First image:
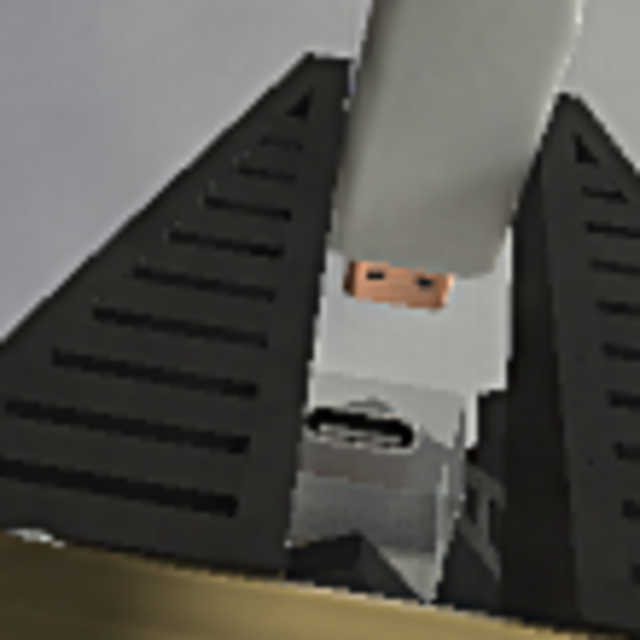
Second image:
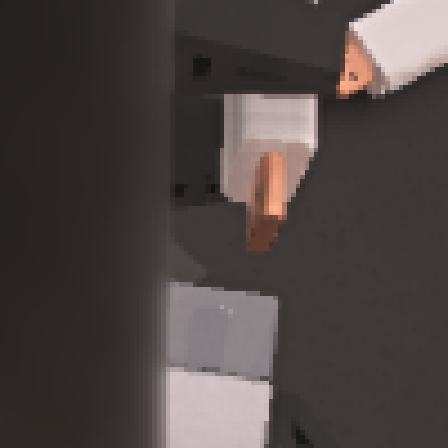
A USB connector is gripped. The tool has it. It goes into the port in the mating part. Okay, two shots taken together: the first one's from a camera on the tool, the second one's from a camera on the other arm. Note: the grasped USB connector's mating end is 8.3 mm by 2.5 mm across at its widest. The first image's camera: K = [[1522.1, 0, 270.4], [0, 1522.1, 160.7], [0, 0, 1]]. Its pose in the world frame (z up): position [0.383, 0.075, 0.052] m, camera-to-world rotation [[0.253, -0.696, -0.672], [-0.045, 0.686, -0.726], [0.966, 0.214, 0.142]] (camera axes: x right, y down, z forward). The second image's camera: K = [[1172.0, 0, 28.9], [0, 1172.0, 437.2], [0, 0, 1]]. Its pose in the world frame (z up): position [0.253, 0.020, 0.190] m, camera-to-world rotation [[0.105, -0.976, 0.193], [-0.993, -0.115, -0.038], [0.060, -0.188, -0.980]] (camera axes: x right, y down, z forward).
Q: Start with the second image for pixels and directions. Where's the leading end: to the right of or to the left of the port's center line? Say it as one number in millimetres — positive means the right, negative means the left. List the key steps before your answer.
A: Leading end at x=265, y=234, port at x=207, y=329
Gap along the axis ≈ 11.0 mm
Pushed straight in, it lands at x=254, y=333
Its miss has a component of 47.6 px to the right
Scale that way ≈ 10.49 px/mm
Offset = 47.6 / 10.49 = 4.5 mm
So: 4.5

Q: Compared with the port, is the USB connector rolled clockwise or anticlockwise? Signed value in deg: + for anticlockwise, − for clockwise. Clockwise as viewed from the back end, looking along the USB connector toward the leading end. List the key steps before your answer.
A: Across its leading end, its midline runs from x=252, y=233 to x=277, y=235
Matched to the port, that would run from x=252, y=233 to x=278, y=235
So it's rolled about 2° anticlockwise
So: 2

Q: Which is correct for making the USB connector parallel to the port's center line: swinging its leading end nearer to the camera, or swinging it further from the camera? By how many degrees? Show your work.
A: Leading end at x=265, y=234
10 mm back along its center line: x=267, y=147
If it were straight, that would be at x=274, y=150
The difference has a component of 2.5 px nearer to the camera
At about 5.84 px/mm, that's 2.5 / 5.84 = 0.4 mm
Its back end leans asin(0.4 / 10) = 2° that way, so its leading end points further from the camera
So: 2° nearer

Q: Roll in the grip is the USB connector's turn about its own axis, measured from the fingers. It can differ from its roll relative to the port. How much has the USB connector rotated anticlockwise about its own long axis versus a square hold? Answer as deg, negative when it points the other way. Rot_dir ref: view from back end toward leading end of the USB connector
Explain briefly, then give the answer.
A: Across its leading end, its midline runs from x=252, y=233 to x=277, y=235
Square in the fingers, that would run from x=252, y=233 to x=278, y=235
So it's rolled about 2° anticlockwise
So: 2
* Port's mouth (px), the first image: x=360, y=428
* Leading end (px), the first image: x=393, y=294
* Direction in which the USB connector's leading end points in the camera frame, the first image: [-0.13, 0.71, 0.69]
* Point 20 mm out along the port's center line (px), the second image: x=228, y=155
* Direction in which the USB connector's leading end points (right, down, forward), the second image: [-0.08, 0.95, -0.32]
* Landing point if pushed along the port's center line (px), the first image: x=372, y=388

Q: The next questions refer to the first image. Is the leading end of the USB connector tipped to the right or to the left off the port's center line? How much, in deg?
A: 2° left
